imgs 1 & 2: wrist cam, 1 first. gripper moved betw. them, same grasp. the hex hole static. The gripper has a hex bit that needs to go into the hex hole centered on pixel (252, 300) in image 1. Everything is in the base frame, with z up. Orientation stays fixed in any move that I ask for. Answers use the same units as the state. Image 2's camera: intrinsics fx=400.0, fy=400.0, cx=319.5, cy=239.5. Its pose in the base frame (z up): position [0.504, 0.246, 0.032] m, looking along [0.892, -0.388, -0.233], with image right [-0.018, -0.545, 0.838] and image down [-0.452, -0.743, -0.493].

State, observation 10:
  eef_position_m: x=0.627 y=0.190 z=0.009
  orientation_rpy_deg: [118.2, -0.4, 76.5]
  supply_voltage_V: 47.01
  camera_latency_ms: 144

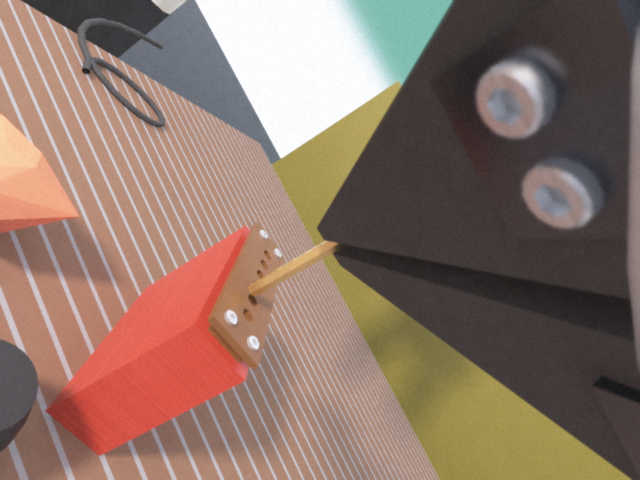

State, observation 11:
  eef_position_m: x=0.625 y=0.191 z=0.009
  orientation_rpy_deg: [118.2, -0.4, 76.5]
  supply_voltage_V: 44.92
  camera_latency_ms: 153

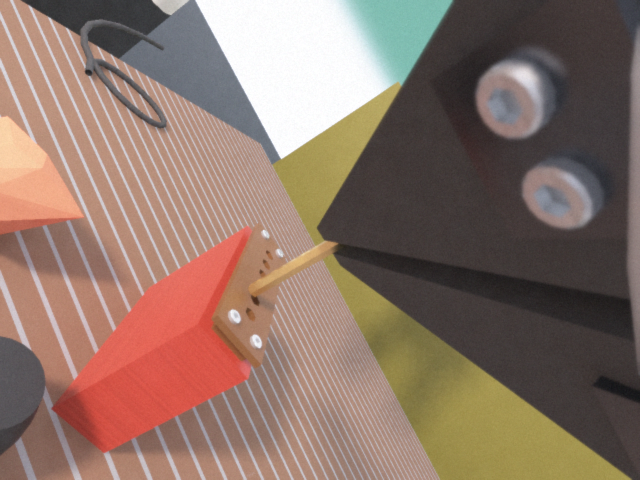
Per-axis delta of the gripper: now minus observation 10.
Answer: x=-0.002 y=0.001 z=0.000

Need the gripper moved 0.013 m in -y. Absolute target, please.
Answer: x=0.625 y=0.178 z=0.009
